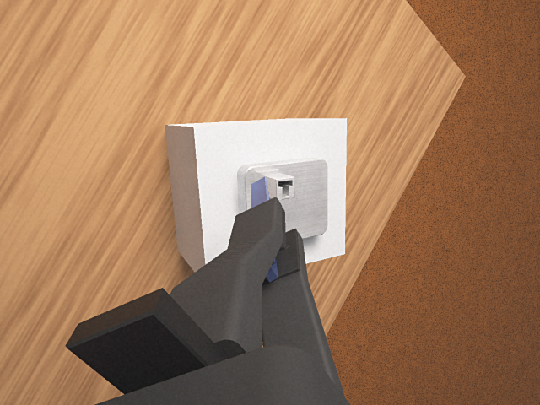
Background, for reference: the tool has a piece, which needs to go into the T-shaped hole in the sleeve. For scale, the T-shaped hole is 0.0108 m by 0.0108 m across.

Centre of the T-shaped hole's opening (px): (285, 188)
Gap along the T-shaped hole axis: 18.6 mm
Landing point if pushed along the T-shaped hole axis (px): (249, 181)
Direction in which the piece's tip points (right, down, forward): [-0.04, -0.43, 0.90]
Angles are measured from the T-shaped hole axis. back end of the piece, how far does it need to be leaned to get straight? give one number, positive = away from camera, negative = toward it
+18°
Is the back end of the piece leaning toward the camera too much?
Yes
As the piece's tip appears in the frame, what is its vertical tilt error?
Tip tilted up
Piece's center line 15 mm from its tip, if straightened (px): (273, 190)
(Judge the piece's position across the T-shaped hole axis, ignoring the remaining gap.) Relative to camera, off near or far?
Near
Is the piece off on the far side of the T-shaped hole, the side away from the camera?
No
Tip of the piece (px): (261, 186)
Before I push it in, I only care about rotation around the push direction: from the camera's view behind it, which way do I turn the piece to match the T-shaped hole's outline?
Clockwise
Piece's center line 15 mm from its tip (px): (262, 196)
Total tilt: 28 degrees
